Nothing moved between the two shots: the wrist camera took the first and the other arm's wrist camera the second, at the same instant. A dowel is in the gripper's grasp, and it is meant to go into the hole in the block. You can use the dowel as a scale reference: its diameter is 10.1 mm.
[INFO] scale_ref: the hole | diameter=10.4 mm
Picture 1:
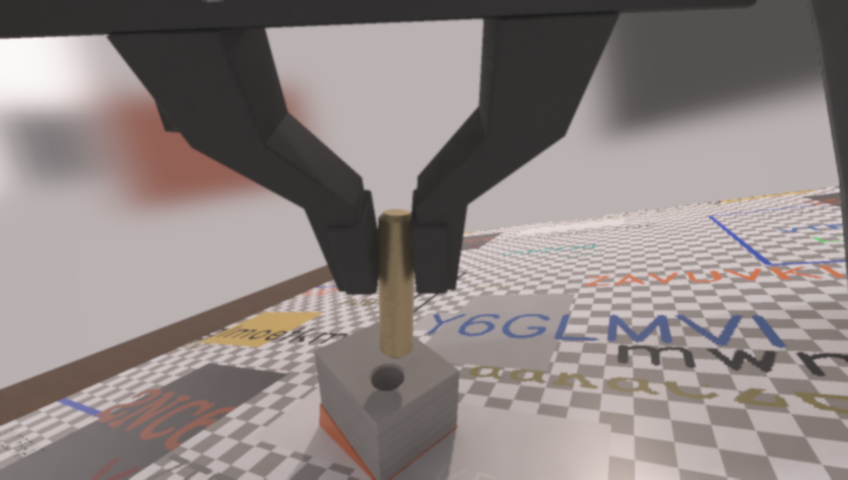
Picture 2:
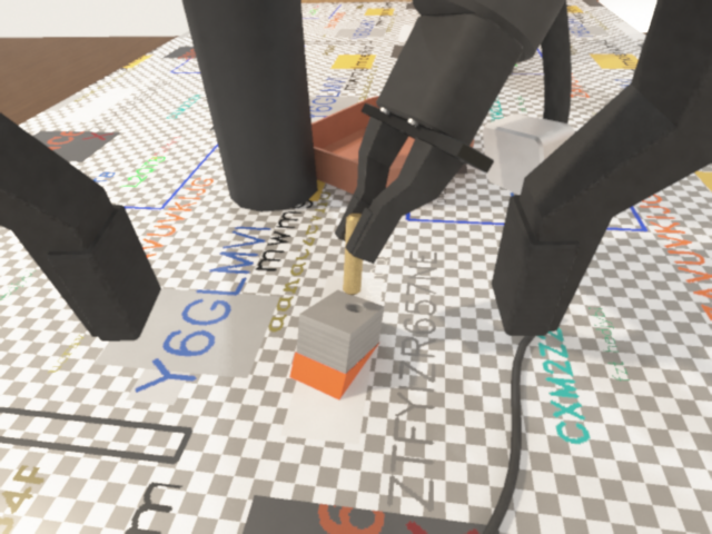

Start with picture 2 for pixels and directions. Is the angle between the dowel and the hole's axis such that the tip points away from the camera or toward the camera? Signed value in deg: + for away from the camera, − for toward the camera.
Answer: 0

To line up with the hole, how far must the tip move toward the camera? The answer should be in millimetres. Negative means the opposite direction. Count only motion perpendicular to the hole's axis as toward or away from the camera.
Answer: +1.7

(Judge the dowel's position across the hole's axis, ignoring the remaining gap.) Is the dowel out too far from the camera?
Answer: Yes

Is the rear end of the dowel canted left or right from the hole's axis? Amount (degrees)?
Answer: left, 3°
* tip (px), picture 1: x=396, y=351
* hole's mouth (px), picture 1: x=387, y=376
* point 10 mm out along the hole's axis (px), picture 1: x=386, y=350
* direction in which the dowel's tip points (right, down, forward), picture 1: [-0.03, 0.95, 0.32]
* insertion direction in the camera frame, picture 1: [0.00, 0.93, 0.37]
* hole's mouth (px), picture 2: x=355, y=307
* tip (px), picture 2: x=351, y=292
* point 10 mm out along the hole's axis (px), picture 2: x=357, y=291
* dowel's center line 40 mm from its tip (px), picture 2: x=356, y=222
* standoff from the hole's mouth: 7.9 mm
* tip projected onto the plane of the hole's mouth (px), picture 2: x=350, y=305
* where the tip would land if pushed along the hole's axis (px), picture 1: x=397, y=371
